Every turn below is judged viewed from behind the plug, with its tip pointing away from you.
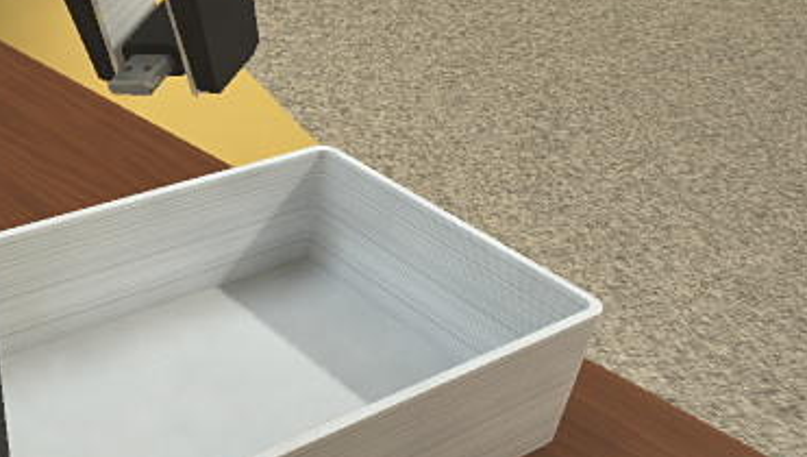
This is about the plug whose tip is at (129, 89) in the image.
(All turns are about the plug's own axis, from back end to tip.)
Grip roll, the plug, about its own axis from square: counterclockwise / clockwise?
Clockwise
